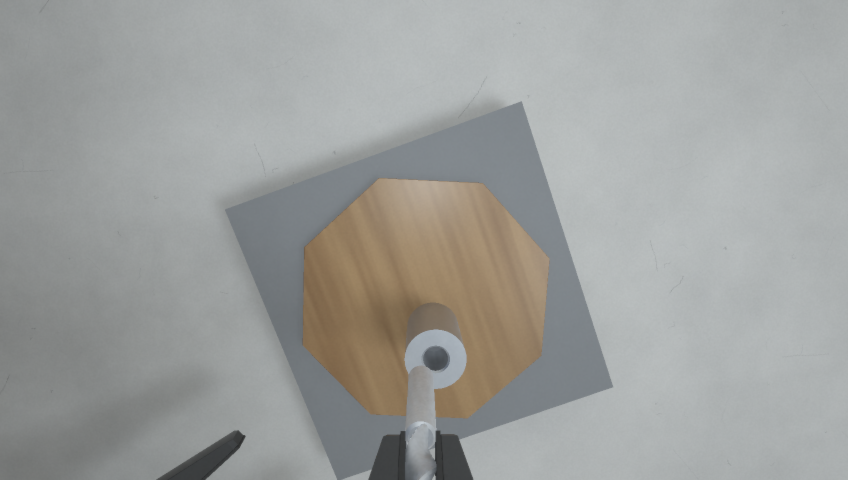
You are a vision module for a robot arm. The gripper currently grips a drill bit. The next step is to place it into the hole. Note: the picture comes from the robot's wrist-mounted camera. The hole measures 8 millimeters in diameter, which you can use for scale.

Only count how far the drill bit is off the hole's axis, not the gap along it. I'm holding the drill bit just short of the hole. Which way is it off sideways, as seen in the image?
Left.
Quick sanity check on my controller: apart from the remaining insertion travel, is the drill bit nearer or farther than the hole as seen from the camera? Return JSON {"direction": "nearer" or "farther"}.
{"direction": "nearer"}
